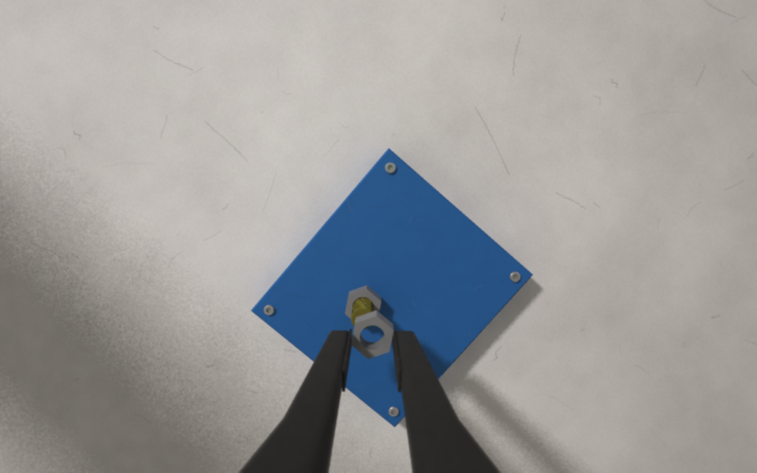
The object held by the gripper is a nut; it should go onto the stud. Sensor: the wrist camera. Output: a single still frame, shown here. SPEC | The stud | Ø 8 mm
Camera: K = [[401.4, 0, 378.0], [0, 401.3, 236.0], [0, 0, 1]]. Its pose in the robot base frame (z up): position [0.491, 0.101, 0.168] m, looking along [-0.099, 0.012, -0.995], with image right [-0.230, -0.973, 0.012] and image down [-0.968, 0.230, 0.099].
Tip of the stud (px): (361, 319)
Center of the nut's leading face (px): (372, 330)
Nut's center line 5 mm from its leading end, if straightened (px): (372, 335)
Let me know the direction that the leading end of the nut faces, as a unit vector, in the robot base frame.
[0.00, 0.00, -1.00]
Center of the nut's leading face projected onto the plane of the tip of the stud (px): (372, 328)
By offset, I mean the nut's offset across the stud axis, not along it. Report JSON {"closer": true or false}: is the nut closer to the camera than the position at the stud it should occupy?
{"closer": false}
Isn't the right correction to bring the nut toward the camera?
Yes
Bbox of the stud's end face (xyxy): [350, 308, 372, 329]
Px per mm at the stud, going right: 2.9
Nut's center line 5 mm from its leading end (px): (372, 335)
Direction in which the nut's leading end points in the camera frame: [-0.01, -0.10, 0.99]
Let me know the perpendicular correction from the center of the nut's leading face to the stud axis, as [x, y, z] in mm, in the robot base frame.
[4.2, 2.7, 0.0]
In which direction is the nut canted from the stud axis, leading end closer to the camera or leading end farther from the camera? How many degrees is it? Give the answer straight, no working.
0 deg
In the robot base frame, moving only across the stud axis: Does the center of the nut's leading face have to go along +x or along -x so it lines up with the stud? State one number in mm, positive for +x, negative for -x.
4.2
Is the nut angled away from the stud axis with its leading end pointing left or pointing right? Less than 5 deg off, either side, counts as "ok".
ok
